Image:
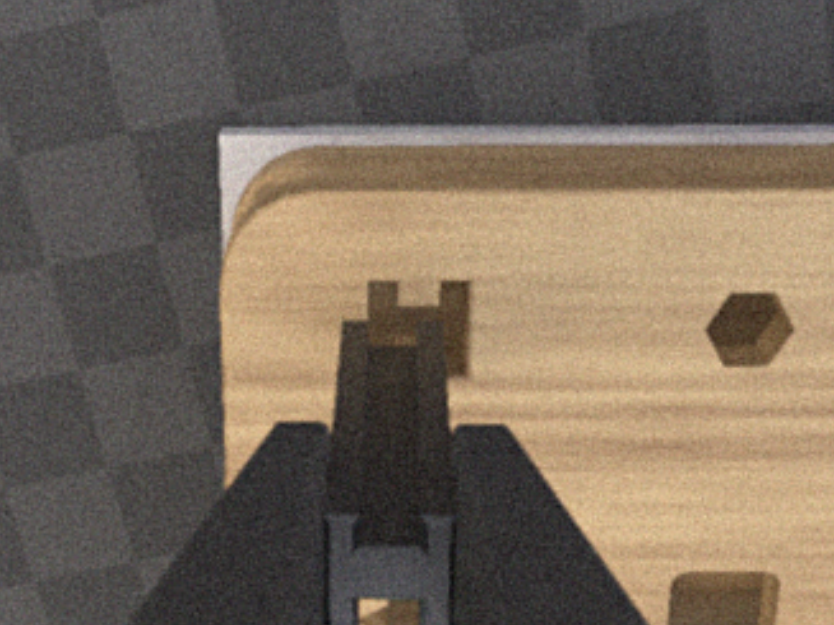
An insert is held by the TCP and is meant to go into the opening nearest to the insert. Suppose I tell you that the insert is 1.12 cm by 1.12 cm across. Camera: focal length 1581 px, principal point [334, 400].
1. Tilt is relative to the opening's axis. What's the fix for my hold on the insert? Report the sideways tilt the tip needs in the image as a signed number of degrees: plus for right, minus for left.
-2.5°
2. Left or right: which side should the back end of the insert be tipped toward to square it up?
Right
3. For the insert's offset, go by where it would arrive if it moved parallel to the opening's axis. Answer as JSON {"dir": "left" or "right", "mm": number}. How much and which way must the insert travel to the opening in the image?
{"dir": "right", "mm": 3.4}
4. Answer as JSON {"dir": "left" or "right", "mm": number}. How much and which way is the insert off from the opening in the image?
{"dir": "left", "mm": 3.4}
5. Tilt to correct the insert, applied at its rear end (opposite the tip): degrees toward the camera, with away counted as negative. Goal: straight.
2.0°
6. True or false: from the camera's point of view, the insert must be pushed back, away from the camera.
False
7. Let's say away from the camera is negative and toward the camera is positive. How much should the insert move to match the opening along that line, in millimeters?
+1.9 mm
